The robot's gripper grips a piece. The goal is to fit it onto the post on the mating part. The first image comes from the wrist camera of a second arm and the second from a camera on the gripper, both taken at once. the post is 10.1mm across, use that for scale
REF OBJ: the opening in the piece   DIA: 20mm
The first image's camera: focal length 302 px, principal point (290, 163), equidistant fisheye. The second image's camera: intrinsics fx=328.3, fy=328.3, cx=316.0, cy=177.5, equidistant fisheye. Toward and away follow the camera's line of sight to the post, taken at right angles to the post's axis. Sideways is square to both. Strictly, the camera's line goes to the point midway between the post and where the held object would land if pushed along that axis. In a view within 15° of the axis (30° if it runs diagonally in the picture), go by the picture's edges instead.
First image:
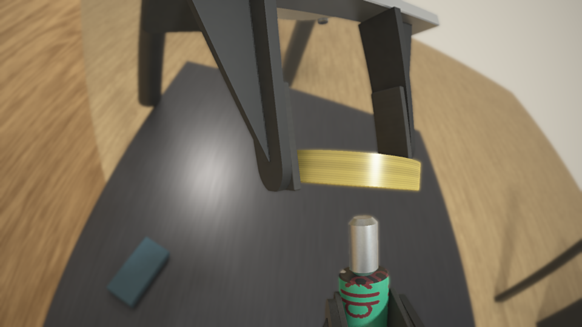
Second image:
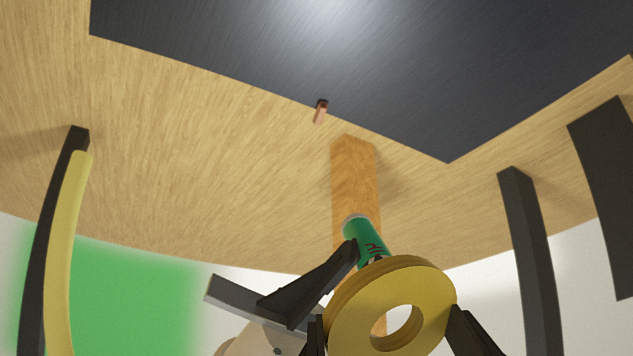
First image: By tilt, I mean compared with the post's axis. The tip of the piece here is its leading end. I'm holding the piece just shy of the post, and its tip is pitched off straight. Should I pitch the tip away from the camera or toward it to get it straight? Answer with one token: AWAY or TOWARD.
AWAY
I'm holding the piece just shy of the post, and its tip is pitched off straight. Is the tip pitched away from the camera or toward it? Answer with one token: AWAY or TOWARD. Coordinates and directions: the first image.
TOWARD
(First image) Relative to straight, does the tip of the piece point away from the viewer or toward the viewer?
toward
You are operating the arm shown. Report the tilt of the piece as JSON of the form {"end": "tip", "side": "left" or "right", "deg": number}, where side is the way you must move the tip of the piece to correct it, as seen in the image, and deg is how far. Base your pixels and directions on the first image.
{"end": "tip", "side": "right", "deg": 7}
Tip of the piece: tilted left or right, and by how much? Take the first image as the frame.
Left by 7°
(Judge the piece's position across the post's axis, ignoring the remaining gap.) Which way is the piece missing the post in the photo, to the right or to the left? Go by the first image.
It's missing it to the left.
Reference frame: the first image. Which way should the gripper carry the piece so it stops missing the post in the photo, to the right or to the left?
It should carry it to the right.
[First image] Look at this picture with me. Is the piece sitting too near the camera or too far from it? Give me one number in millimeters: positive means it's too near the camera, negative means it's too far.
+2.7 mm
